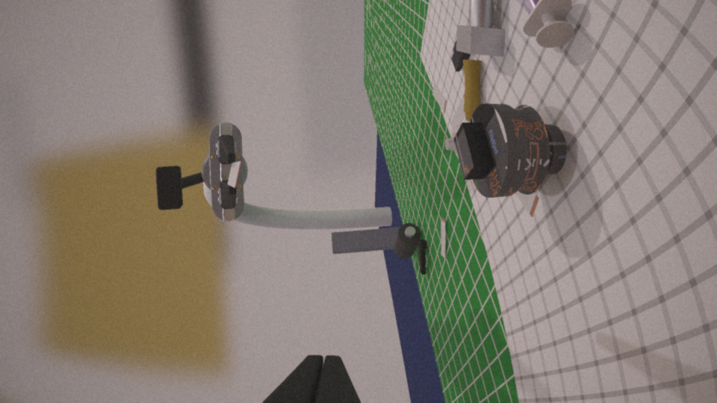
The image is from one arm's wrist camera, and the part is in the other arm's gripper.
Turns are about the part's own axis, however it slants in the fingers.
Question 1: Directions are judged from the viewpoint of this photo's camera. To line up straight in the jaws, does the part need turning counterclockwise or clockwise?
Counterclockwise
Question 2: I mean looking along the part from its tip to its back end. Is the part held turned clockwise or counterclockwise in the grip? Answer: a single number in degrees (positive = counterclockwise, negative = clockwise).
-15
